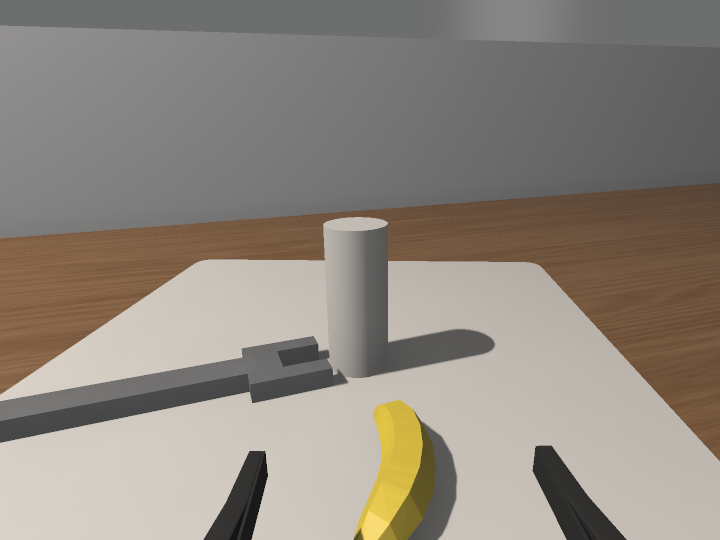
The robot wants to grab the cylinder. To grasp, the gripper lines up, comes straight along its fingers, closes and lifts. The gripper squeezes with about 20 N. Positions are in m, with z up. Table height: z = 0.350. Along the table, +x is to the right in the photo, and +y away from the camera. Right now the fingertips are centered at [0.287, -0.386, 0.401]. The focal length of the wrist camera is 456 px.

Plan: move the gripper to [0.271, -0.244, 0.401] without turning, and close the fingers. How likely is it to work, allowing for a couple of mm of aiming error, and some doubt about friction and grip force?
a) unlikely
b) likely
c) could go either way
a

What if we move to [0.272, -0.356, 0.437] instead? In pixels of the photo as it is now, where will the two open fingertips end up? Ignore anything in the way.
[236, 337] and [477, 333]

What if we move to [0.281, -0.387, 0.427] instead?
[241, 404] and [524, 398]

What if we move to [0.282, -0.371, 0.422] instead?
[257, 389] and [511, 384]

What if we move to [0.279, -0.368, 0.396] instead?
[257, 443] and [496, 438]

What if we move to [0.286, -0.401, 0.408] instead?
[253, 480] and [549, 475]

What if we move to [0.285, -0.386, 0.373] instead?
[268, 525] and [521, 521]

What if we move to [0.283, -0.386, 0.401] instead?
[256, 463] and [523, 458]
